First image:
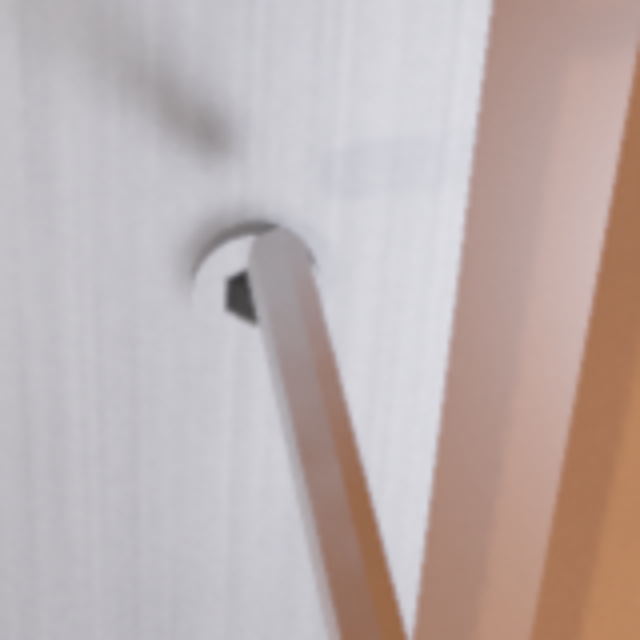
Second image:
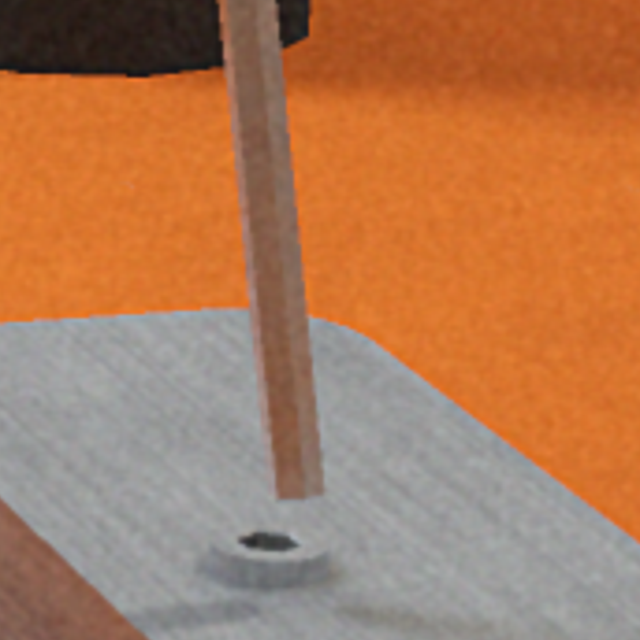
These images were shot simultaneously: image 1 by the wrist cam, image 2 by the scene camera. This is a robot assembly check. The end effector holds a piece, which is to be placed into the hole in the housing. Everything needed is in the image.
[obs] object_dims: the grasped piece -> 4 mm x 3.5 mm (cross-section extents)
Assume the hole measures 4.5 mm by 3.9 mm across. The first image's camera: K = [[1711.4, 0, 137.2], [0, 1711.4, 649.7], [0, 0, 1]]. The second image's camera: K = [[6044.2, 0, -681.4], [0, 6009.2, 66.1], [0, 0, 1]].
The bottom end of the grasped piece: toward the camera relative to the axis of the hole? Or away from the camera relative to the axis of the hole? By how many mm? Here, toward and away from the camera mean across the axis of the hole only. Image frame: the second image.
Toward, 5.6 mm

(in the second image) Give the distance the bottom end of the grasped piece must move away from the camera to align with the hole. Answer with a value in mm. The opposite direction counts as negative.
5.6

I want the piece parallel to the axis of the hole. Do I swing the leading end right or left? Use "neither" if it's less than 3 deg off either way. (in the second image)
Left

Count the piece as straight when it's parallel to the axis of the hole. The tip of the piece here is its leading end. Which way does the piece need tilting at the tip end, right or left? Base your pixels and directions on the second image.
Left

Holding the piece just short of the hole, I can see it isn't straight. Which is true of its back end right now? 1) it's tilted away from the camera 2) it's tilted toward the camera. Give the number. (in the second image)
1

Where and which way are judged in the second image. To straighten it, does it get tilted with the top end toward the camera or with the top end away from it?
Top toward

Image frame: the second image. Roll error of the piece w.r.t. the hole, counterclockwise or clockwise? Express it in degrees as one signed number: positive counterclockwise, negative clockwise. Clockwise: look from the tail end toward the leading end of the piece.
-5

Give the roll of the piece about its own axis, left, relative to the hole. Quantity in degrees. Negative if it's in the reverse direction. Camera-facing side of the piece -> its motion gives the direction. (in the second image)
5

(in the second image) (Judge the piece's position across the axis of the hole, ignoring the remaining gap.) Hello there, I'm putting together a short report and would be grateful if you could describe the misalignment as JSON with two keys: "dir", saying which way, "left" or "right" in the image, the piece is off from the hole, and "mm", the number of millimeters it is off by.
{"dir": "right", "mm": 1.7}

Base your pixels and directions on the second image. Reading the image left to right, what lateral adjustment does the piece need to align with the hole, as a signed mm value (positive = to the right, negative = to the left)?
-1.7 mm
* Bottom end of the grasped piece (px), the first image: (275, 251)
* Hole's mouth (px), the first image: (256, 294)
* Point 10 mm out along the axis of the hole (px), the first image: (264, 372)
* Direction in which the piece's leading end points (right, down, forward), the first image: [-0.09, -0.76, 0.65]
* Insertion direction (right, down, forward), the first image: [0.00, -0.64, 0.77]
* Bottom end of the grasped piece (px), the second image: (297, 497)
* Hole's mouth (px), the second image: (269, 540)
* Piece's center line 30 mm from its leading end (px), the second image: (254, 73)
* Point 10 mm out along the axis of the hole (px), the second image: (277, 406)
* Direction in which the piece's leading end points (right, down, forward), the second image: [0.12, 0.98, 0.13]
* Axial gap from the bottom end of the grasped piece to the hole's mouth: 5.3 mm
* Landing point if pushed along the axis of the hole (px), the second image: (292, 569)
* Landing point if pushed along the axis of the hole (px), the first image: (270, 212)

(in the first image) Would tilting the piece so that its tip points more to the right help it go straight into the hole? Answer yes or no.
yes

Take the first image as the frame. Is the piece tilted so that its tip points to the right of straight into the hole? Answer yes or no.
no

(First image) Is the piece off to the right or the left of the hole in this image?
The right
